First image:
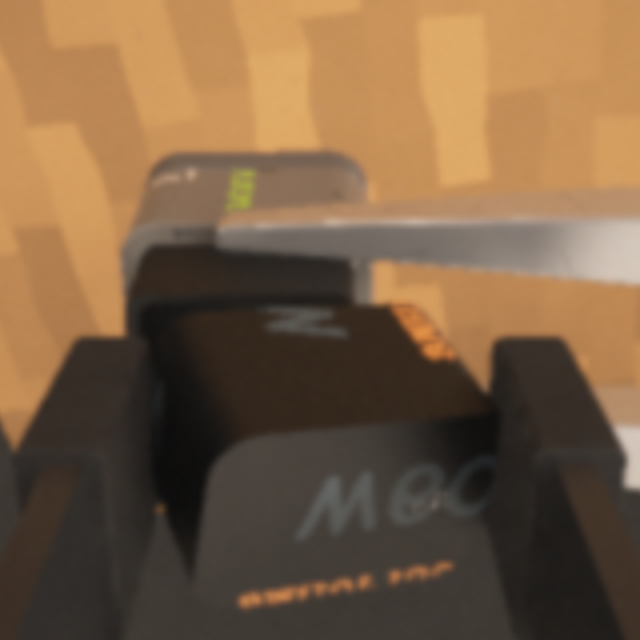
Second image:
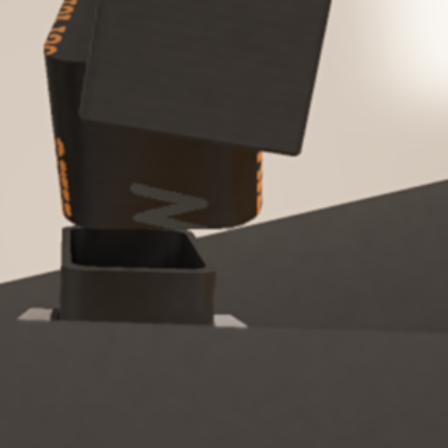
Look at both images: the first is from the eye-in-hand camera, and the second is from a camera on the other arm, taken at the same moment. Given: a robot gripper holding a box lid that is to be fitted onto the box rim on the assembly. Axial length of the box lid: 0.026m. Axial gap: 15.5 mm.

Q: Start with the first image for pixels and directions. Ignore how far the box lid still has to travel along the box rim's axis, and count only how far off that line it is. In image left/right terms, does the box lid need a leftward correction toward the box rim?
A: Yes
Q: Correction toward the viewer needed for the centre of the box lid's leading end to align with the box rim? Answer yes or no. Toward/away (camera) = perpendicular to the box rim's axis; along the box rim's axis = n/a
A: No
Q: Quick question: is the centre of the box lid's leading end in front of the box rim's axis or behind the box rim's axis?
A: In front
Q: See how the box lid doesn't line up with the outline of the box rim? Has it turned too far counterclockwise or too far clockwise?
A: clockwise
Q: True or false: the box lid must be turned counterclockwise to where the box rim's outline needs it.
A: True
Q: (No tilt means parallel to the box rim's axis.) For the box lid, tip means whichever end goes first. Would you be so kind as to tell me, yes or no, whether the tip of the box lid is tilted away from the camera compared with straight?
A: No
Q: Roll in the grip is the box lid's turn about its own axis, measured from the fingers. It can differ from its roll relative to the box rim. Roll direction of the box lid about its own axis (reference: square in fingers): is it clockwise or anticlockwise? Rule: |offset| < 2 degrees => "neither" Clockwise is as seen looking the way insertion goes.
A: Clockwise
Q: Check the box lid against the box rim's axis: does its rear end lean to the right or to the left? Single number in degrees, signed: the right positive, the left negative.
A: 21.4
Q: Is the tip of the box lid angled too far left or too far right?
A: Too far left
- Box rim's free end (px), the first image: (240, 361)
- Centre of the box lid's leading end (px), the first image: (287, 391)
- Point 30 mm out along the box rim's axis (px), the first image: (226, 476)
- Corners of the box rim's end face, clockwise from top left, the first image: (121, 293), (356, 293), (353, 425), (134, 424)
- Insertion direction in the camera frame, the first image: [0.00, -0.48, 0.88]
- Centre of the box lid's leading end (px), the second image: (167, 161)
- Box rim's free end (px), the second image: (132, 246)
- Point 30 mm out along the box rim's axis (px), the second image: (140, 65)
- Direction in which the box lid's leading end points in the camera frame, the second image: [0.08, 0.85, 0.52]
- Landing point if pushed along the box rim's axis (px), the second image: (162, 257)
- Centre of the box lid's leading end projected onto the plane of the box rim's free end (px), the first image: (290, 338)
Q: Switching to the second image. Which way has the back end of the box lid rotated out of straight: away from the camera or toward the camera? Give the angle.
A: Toward the camera, 21.5°
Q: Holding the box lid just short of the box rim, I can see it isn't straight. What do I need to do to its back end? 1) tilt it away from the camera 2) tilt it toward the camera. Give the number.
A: 1
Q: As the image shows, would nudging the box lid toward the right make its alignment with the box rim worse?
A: Yes
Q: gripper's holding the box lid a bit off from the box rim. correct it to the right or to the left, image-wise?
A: to the left
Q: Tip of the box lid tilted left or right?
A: Right
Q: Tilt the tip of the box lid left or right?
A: Left
